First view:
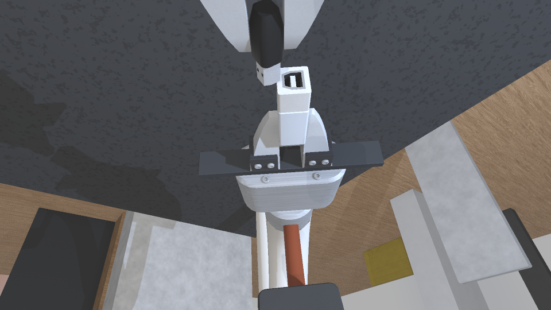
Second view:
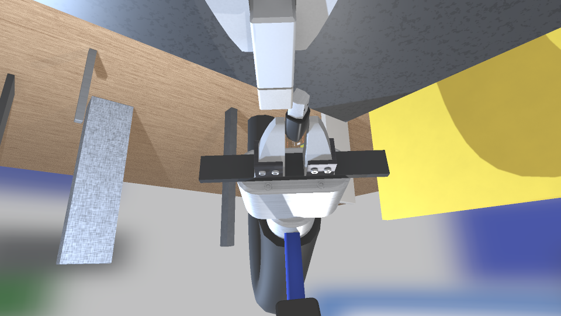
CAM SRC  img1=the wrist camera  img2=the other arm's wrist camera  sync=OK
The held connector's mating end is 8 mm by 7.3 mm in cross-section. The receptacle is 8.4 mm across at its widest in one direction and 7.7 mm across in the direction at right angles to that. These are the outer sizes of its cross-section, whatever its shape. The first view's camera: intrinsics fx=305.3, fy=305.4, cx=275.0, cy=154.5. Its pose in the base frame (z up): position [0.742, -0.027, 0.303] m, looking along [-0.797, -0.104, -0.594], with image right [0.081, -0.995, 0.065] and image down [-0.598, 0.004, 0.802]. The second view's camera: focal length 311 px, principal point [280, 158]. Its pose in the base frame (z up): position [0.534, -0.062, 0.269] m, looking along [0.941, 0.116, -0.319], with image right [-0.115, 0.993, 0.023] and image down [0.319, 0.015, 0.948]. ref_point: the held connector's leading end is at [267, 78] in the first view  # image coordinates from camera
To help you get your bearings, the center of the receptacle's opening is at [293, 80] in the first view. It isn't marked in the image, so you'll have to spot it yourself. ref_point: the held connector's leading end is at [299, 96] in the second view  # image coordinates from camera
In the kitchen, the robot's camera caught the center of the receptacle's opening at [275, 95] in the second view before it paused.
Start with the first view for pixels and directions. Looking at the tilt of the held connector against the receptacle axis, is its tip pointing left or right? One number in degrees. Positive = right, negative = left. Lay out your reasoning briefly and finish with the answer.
Tip at [267, 78]
30 mm back along its center line: [266, 17]
If it were straight, that would be at [263, 19]
The difference has a component of 2.4 px right
At about 2.9 px/mm, that's 2.4 / 2.9 = 0.8 mm
Its tail end leans asin(0.8 / 30) = 2° that way, so its tip points left
Answer: -2
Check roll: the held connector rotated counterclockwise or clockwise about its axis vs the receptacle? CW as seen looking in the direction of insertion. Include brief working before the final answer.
Across its tip, its midline runs from [260, 82] to [275, 75]
Matched to the receptacle, that would run from [259, 78] to [276, 78]
So it's rolled about 29° counterclockwise
Answer: counterclockwise
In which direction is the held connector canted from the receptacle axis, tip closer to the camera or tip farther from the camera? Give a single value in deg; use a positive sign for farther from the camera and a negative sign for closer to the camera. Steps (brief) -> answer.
If it were straight, the held connector would be seen about 42° from end-on
It's seen about 43° from end-on
Its tail end leans 43 - 42 = 1° farther from the camera, so its tip points closer to the camera
Answer: -1
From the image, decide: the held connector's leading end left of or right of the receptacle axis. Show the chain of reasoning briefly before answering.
Tip at [267, 78], receptacle at [293, 80]
Gap along the axis ≈ 1.7 mm
Pushed straight in, it lands at [268, 81]
Its miss has a component of 25.1 px left
Scale that way ≈ 2.29 px/mm
Offset = 25.1 / 2.29 = 11.0 mm
Answer: left
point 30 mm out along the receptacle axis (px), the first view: [295, 21]
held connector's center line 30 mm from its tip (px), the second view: [295, 131]
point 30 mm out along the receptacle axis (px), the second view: [276, 131]
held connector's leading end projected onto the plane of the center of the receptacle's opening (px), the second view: [300, 94]
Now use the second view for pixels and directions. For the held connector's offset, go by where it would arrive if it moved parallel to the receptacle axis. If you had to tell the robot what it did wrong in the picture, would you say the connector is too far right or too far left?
I'd say it's too far right.
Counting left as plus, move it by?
10.9 mm
